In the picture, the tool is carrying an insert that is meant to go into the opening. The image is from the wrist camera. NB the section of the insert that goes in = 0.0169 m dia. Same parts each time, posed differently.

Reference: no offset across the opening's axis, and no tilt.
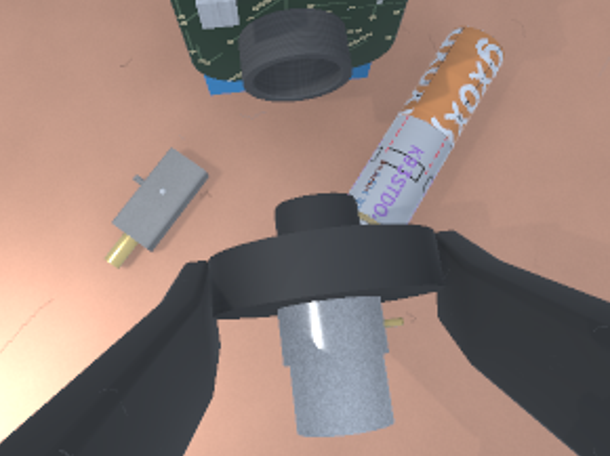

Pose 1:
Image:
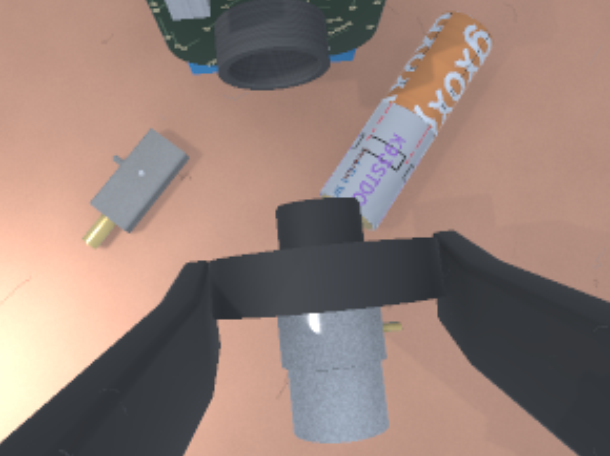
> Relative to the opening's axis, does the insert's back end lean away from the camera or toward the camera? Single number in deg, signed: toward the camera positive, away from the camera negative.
-3
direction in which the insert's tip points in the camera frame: [-0.10, -0.98, 0.20]
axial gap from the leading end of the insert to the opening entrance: 29.3 mm

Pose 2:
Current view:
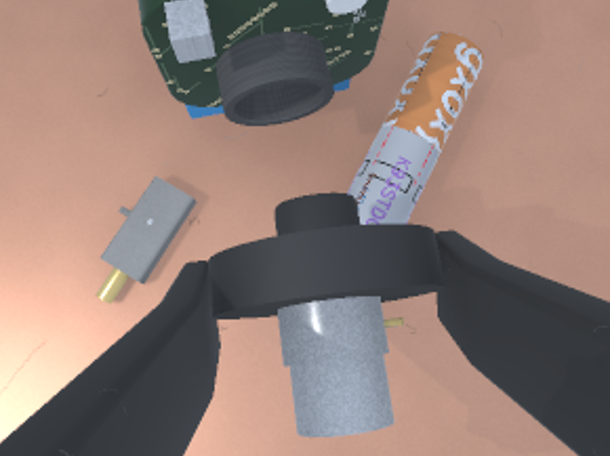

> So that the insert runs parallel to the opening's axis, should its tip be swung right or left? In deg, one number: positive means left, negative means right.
5
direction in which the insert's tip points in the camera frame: [-0.12, -0.95, 0.30]
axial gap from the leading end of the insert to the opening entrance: 22.6 mm

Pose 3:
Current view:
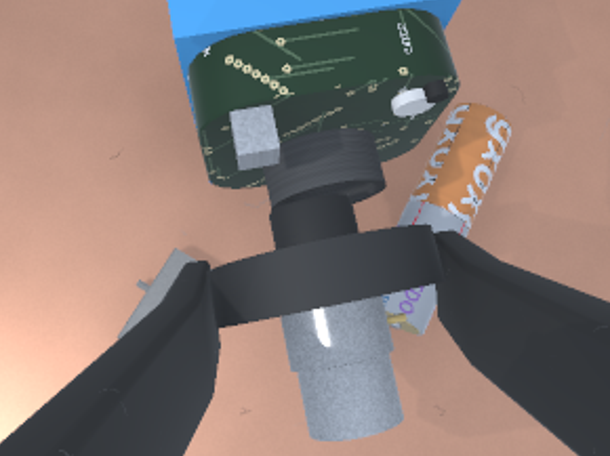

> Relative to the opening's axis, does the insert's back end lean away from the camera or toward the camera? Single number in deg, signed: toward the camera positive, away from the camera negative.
-4

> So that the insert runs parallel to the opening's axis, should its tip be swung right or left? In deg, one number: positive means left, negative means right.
1
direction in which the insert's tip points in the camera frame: [-0.20, -0.95, 0.23]
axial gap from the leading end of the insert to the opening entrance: 0.7 mm

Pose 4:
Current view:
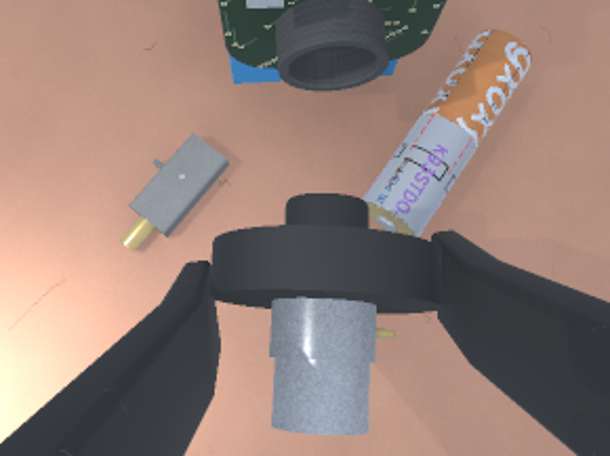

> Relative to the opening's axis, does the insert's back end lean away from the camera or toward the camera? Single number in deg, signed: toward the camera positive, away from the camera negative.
1

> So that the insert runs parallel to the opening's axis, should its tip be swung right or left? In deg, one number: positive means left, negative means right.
7
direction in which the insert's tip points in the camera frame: [0.05, -0.95, 0.32]
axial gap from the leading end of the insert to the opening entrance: 29.0 mm

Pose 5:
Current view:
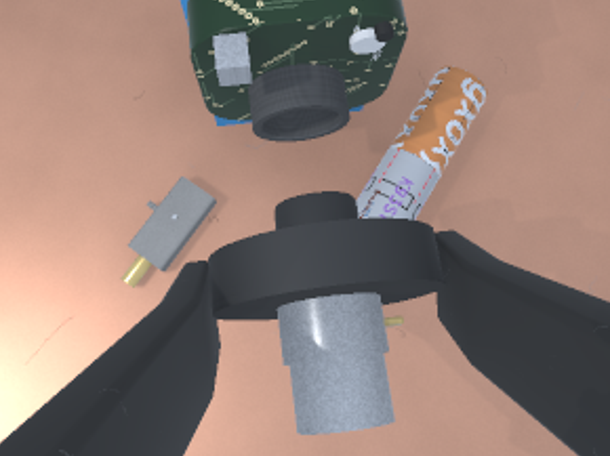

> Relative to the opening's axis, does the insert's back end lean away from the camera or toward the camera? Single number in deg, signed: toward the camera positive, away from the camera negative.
3

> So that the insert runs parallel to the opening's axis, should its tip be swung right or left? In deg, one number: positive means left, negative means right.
0
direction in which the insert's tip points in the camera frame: [-0.12, -0.93, 0.35]
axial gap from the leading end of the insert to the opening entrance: 23.9 mm

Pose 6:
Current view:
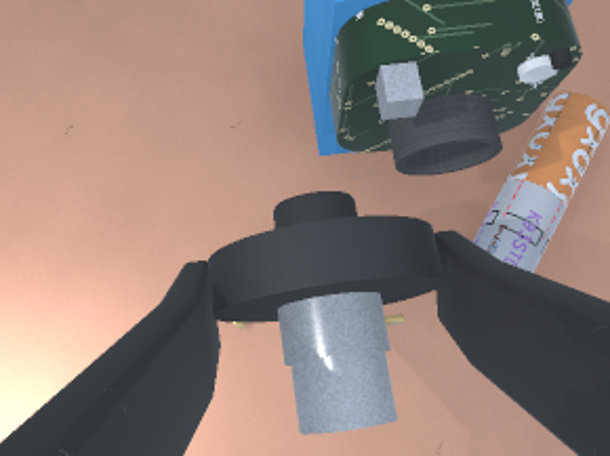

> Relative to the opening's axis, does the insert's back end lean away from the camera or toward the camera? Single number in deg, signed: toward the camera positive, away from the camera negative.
1

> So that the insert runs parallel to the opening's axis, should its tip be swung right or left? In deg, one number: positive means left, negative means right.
-1
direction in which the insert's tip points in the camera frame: [-0.14, -0.92, 0.36]
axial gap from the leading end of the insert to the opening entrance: 9.2 mm

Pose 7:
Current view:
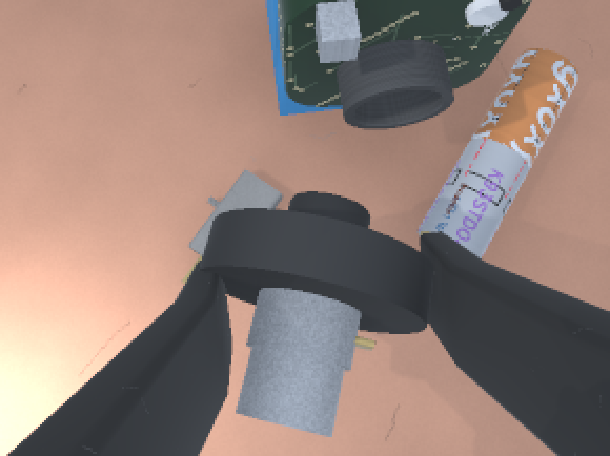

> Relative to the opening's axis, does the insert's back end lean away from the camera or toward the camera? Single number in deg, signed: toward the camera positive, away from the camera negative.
9

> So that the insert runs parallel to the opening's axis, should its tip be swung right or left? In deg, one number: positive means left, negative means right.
19
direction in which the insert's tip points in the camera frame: [0.23, -0.89, 0.38]
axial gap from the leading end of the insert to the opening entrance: 19.7 mm
